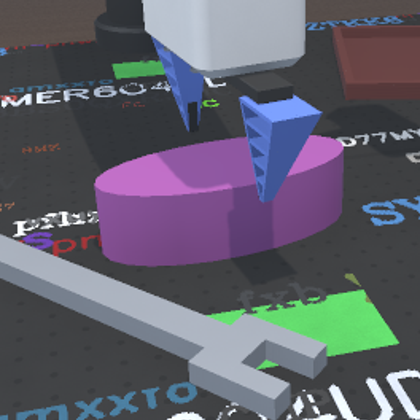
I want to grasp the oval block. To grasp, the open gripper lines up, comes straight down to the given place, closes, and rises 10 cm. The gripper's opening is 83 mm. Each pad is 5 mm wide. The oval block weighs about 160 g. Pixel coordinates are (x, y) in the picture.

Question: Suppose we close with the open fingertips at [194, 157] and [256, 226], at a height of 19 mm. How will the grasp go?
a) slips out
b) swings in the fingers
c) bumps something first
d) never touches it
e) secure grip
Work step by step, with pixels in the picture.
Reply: Way in: clear.
The fingers overlap it by 16 mm from their tips.
Width at the pads: 53 mm
Once gripped, the pads press on it head-on.
Weight: about 160 g
Center of mass: [226, 196], 2 mm horizontally from the middle of where it's gripped
The pads can hold that.
Answer: e
